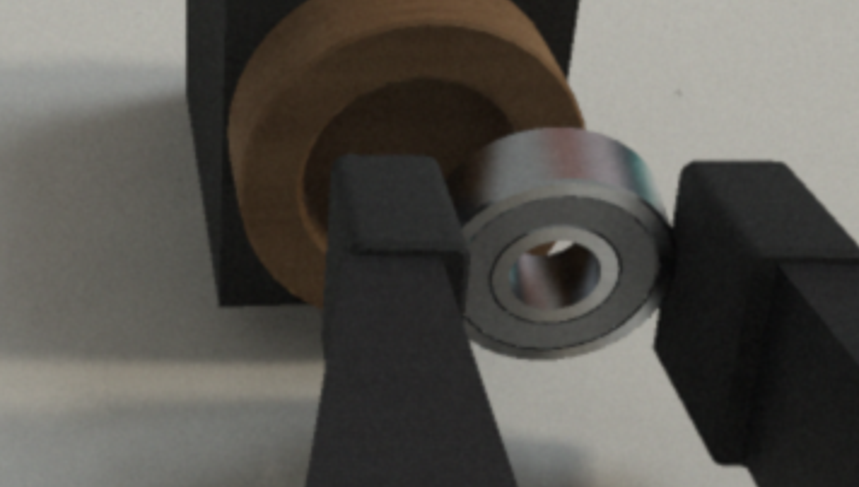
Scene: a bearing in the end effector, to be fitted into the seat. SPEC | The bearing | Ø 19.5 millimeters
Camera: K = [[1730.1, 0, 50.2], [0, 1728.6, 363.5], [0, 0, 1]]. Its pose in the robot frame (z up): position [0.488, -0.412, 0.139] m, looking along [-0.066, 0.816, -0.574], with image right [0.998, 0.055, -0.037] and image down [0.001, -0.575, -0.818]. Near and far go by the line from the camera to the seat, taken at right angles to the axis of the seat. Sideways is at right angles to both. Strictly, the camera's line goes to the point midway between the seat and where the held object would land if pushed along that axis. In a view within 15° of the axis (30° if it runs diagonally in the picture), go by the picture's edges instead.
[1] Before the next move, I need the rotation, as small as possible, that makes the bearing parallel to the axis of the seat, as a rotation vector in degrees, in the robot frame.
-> [-7, 0, 5]

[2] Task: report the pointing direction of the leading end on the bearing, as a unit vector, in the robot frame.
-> [0.03, 0.99, 0.12]

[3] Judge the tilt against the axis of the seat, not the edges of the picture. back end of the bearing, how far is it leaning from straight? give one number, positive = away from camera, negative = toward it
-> +5°

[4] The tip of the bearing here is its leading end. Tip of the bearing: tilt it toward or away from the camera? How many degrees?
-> Away, 5°

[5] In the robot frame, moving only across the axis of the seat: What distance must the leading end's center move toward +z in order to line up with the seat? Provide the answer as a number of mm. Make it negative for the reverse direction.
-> 0

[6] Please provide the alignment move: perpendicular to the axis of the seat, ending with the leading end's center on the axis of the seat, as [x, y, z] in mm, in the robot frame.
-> [-9.6, -0.6, -0.4]

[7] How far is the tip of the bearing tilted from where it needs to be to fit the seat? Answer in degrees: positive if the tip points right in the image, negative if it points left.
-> +7°

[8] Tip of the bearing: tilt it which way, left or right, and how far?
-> 7° to the left

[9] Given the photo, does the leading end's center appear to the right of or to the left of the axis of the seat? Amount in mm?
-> 9 mm right

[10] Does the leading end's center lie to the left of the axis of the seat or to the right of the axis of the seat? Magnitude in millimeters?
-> 9 mm right

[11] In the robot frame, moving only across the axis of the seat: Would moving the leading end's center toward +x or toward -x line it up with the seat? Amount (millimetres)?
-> 10 mm -x

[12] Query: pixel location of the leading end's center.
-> (543, 221)

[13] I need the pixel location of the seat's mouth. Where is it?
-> (413, 182)

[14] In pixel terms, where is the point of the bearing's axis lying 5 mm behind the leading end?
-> (551, 258)

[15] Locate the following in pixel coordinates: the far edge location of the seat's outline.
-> (449, 265)

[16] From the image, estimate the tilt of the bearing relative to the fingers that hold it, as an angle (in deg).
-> 16

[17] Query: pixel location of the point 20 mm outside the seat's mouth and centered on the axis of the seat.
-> (457, 303)

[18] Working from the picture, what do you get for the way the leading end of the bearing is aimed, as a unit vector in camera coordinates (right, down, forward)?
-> [0.07, -0.67, 0.74]

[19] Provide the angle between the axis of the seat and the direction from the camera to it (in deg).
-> 31

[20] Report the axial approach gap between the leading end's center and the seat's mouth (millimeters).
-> 8

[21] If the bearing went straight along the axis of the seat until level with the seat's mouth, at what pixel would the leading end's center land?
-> (520, 174)

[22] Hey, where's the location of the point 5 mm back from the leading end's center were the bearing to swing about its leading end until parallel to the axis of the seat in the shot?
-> (557, 252)

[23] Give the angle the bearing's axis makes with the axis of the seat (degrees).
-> 9
